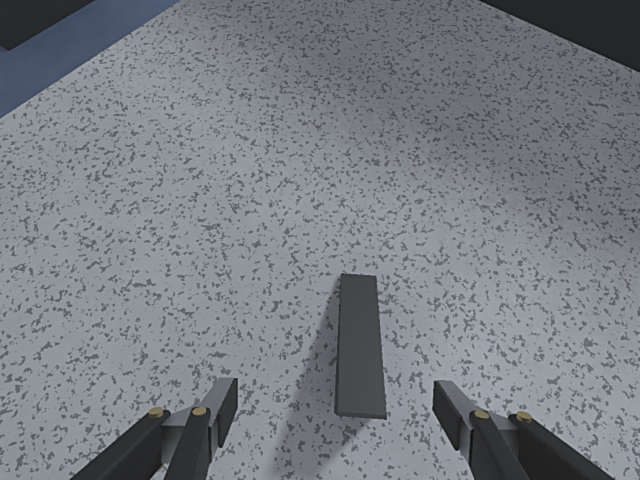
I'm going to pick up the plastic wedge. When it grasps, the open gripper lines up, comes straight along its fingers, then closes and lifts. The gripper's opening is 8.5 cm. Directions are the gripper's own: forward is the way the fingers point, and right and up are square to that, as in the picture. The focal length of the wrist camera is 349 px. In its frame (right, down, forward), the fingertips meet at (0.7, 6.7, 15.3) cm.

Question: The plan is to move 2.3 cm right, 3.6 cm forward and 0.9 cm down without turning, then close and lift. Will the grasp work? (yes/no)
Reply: yes
